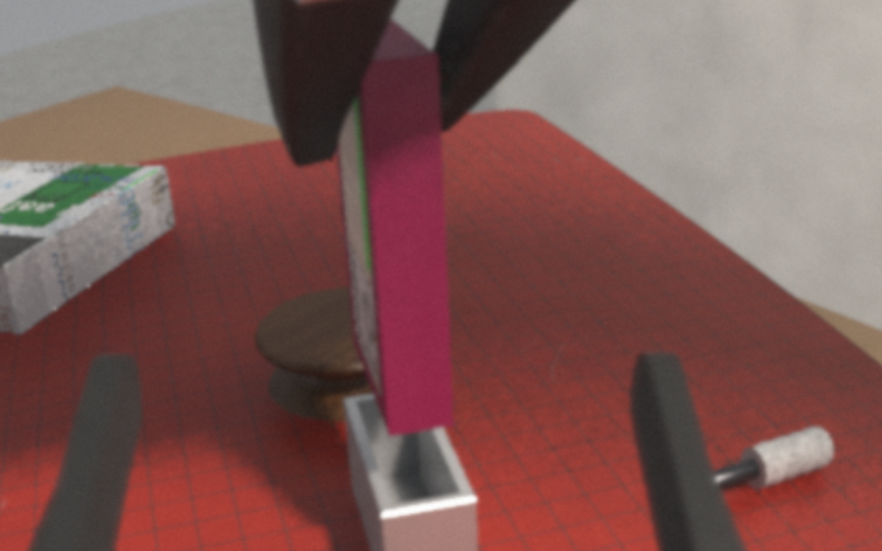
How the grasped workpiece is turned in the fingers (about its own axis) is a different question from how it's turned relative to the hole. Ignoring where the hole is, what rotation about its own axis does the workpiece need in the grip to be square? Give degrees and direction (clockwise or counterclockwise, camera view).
20° counterclockwise
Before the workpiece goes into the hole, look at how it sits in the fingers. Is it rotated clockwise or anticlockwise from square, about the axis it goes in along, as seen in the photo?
It's rotated clockwise from square.
